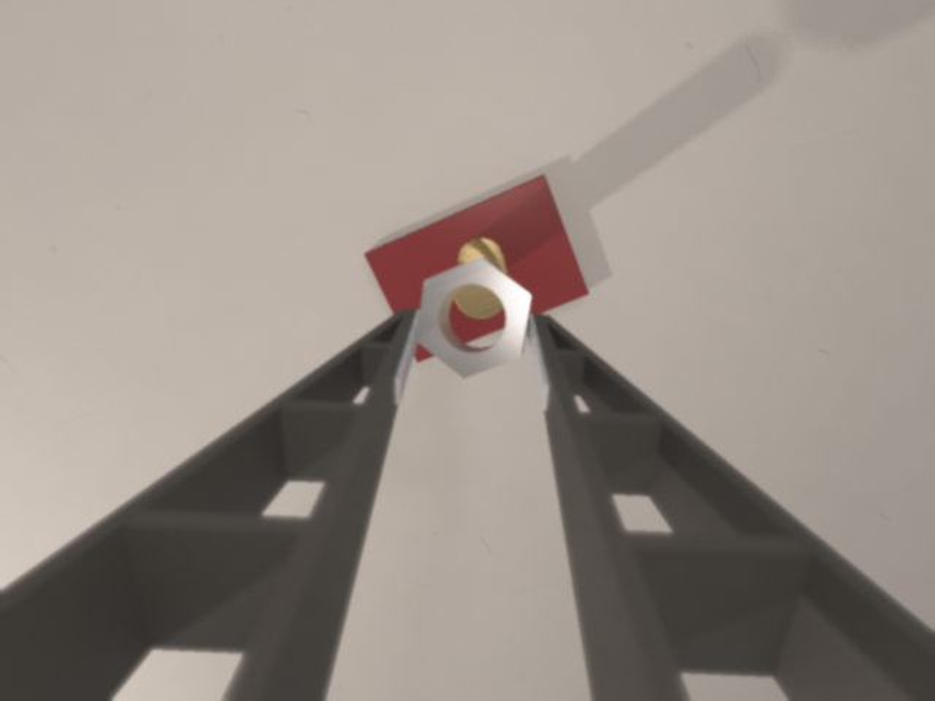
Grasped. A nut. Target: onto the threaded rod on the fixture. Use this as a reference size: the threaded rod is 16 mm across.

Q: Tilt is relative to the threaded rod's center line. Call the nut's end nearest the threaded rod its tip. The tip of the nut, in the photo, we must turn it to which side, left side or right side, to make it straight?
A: left
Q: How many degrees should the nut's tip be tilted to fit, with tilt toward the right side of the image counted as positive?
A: -7.6°
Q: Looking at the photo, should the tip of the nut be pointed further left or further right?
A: It should be pointed further left.
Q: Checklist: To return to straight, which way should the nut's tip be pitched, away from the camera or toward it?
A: The tip should be pitched 14.3° toward the camera.
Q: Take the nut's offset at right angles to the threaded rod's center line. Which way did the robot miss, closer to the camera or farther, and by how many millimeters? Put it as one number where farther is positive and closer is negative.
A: +3.2 mm
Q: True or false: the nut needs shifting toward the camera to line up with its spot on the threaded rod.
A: True
